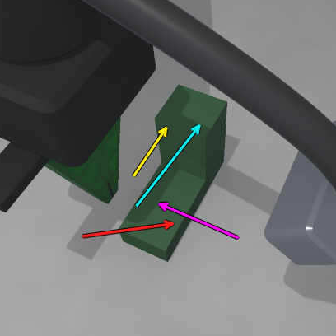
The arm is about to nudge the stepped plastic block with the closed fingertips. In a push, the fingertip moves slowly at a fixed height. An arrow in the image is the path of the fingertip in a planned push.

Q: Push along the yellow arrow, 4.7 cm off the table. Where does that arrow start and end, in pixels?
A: From (134, 175) to (165, 128)

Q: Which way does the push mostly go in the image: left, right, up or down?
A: up

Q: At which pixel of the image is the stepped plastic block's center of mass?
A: (183, 165)

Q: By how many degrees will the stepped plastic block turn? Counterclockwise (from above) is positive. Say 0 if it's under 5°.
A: -16
